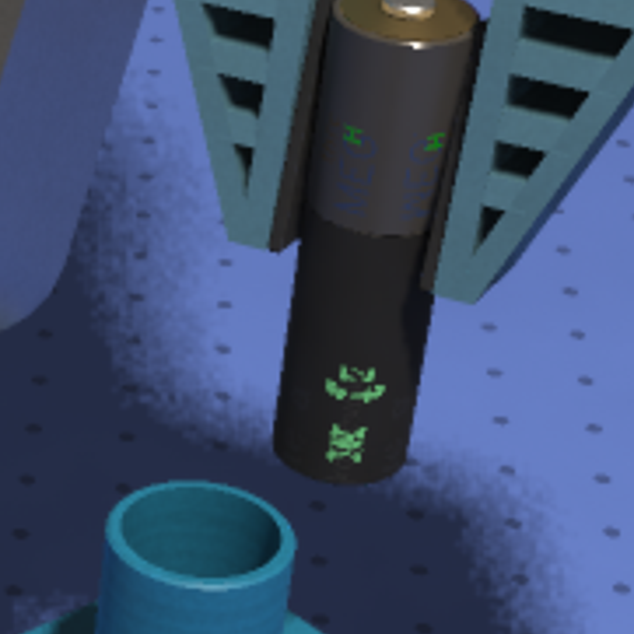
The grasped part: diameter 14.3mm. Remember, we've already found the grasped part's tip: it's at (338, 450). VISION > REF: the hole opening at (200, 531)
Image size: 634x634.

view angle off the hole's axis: 56°
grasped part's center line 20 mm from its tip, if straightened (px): (364, 285)
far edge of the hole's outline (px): (208, 488)
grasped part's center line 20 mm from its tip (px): (364, 285)
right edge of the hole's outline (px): (281, 542)
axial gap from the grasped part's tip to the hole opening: 3.4 mm
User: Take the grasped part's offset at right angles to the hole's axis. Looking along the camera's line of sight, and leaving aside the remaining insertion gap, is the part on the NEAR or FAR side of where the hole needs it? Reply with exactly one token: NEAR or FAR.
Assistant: FAR
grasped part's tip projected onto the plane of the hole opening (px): (334, 477)
